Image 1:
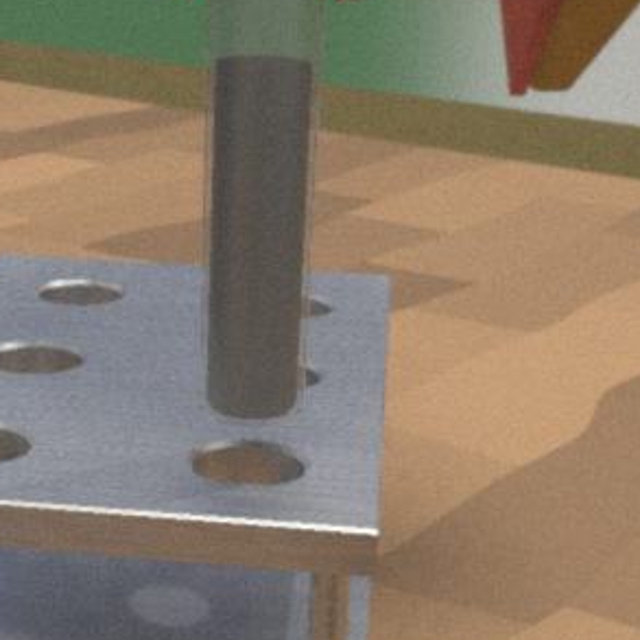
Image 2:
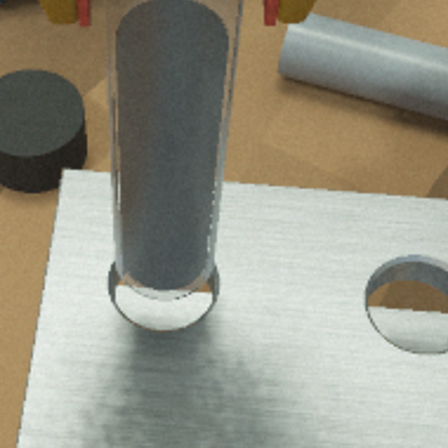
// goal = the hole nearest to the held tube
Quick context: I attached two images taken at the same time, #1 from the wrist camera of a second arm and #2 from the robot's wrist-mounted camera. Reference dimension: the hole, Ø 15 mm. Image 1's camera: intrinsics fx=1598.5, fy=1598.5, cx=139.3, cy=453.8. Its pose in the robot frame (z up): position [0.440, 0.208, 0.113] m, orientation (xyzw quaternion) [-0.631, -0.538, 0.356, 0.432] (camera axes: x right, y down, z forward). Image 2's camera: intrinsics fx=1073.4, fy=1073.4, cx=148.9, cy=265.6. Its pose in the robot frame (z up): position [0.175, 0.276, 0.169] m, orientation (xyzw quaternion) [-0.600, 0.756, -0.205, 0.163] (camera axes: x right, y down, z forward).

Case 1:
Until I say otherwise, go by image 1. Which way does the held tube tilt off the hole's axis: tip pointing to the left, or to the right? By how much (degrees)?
Right, 0.4 degrees

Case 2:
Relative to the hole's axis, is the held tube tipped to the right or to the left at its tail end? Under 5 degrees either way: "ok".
ok

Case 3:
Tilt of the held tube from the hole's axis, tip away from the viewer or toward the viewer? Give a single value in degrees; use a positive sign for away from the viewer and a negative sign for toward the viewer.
-0.1
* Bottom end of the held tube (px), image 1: (250, 411)
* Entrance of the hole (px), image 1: (248, 462)
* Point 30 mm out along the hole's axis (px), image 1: (258, 241)
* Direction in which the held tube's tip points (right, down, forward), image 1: [-0.01, 0.93, 0.37]
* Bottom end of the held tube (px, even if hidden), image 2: (164, 260)
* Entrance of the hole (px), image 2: (163, 281)
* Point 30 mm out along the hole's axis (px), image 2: (166, 159)
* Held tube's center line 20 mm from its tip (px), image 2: (167, 177)
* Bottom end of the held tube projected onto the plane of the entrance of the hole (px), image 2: (163, 285)
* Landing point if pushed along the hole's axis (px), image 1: (248, 460)
